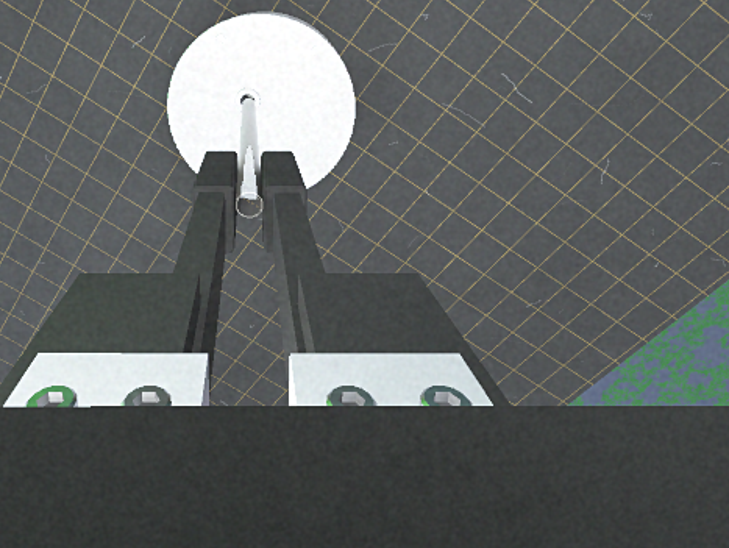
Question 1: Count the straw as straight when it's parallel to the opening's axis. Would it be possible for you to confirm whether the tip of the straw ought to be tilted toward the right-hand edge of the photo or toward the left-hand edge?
It ought to be tilted toward the right-hand edge.
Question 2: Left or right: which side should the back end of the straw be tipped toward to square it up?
Left
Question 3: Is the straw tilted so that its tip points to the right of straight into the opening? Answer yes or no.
no
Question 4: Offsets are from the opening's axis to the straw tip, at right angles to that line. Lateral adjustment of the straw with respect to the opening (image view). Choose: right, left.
Left
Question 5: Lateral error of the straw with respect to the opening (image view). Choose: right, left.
Right
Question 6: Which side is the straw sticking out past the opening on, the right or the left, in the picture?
right
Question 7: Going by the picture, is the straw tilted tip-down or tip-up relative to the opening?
tip-down
